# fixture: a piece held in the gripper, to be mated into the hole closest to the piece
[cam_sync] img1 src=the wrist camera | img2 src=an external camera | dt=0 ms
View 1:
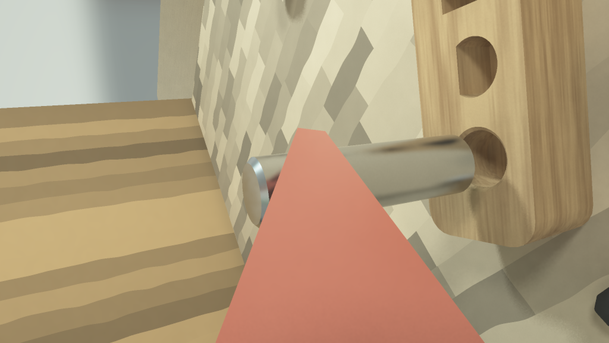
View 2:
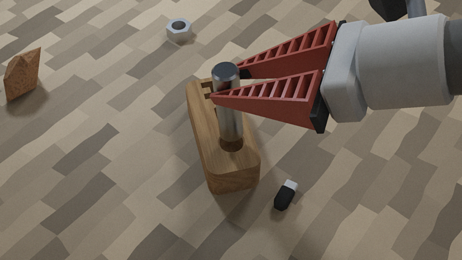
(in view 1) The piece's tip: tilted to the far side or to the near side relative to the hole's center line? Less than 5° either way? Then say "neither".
neither
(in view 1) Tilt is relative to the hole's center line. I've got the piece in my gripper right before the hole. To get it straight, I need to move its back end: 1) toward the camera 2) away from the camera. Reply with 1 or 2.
1
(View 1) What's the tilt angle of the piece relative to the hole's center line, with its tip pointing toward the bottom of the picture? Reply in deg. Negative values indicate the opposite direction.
1
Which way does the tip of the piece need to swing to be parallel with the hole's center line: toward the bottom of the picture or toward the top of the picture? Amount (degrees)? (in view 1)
1° up
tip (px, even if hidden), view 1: x=455, y=163
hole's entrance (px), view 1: x=478, y=159
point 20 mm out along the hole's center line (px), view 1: x=445, y=165
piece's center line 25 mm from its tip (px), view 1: x=408, y=170
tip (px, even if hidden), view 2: x=231, y=133
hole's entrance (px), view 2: x=231, y=141
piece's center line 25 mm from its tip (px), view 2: x=229, y=117
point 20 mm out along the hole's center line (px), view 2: x=231, y=129
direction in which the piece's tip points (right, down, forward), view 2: [0.06, 0.63, 0.78]
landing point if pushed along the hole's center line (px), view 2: x=231, y=141
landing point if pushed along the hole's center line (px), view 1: x=478, y=159
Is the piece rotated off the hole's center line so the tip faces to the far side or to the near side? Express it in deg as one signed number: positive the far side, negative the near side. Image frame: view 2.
0
